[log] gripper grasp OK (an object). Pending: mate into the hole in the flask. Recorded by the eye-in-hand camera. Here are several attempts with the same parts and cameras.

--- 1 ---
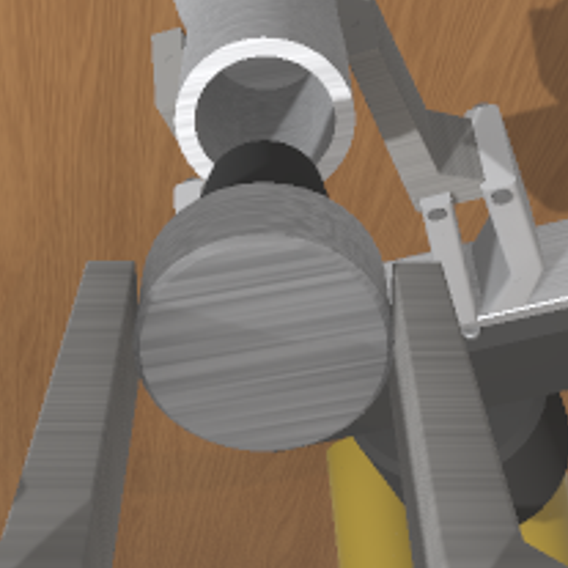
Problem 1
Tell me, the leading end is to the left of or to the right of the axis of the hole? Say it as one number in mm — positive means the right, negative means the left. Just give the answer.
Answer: 0.0
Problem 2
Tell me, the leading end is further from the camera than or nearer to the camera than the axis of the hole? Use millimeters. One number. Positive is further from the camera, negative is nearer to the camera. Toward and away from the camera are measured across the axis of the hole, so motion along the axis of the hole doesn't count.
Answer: 0.0
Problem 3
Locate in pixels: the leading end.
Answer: (264, 193)

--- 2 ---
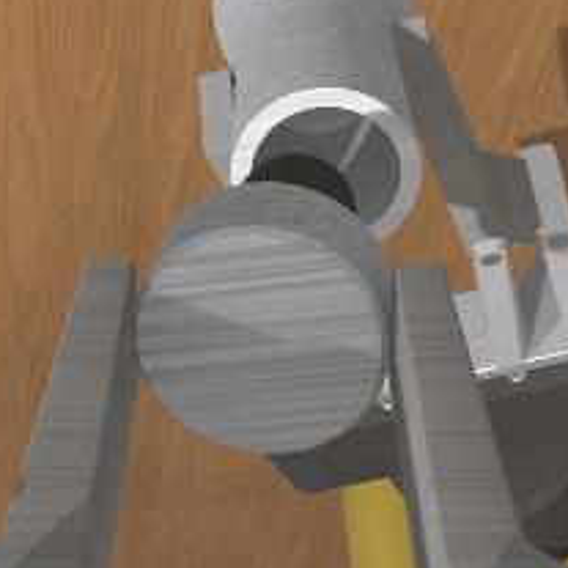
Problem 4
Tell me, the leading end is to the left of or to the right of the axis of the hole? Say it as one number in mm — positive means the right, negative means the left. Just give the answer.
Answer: -5.0
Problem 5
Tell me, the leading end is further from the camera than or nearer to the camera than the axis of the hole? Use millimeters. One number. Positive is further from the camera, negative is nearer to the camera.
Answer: -0.4
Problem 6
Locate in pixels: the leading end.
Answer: (297, 207)

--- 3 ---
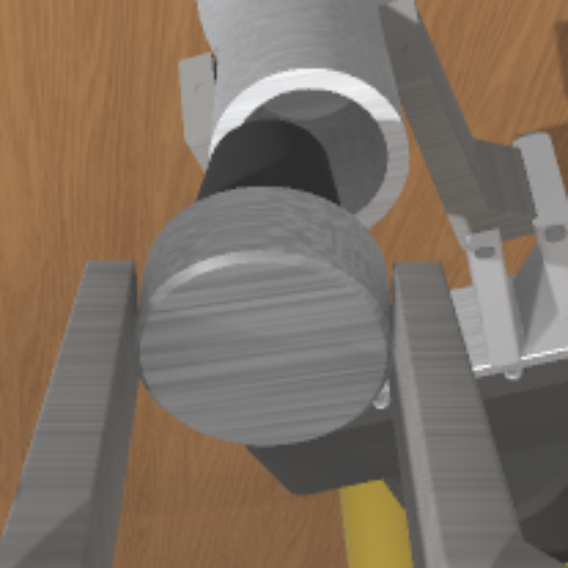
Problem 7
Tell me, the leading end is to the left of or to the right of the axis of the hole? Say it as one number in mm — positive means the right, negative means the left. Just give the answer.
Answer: -6.3
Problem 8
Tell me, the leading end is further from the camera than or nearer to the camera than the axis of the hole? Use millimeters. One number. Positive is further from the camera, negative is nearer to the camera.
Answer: -0.3
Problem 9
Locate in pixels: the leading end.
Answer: (269, 169)
